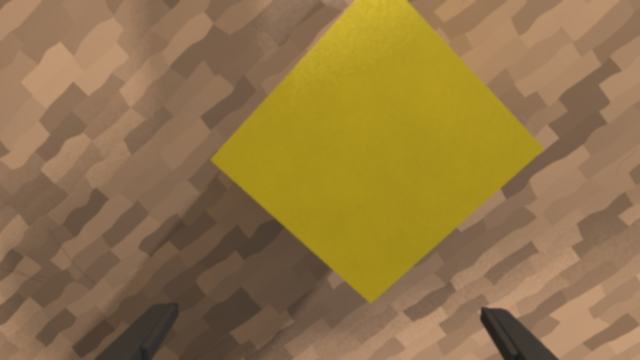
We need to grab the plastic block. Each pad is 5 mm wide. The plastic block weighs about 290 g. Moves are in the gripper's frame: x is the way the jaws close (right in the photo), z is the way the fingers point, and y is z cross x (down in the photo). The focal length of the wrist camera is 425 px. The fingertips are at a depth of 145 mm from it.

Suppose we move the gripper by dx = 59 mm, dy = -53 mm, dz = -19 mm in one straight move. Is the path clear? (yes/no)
no

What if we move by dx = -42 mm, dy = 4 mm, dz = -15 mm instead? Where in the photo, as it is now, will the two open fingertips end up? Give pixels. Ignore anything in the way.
(30, 345) and (358, 350)

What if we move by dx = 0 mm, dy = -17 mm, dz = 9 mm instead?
(183, 251) and (476, 254)

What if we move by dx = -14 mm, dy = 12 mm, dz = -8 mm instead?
(131, 354) and (440, 359)

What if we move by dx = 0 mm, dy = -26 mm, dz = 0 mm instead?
(172, 238) and (487, 241)

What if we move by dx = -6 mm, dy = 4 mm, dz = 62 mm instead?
(210, 247) and (422, 249)
